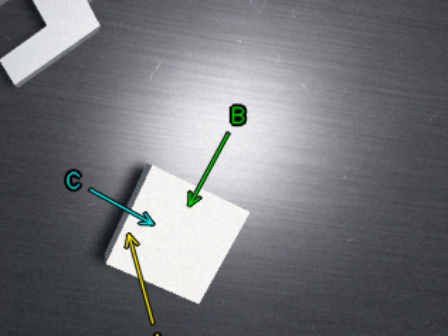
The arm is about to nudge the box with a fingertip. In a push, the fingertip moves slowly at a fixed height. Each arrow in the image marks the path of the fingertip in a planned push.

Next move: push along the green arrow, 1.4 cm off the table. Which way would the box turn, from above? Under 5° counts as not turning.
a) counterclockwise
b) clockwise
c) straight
c
